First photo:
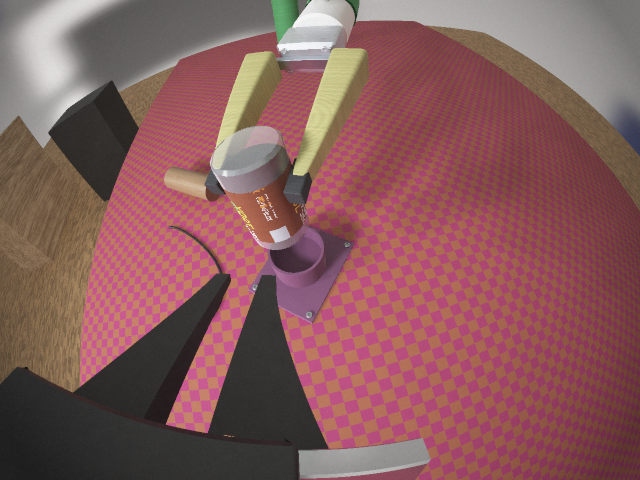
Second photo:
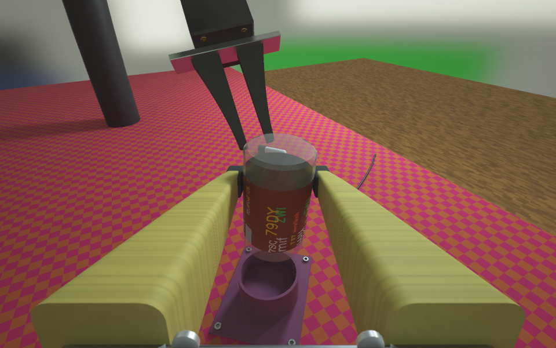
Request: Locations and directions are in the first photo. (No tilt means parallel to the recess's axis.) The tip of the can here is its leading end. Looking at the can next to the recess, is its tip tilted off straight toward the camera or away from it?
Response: Its tip is tilted off toward the camera.
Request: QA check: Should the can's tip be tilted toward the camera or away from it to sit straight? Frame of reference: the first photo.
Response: The tip should be tilted 3° away from the camera.
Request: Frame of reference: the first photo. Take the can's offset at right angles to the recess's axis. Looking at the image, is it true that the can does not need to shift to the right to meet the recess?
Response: No
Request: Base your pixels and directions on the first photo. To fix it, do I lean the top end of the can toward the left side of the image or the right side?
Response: Right side
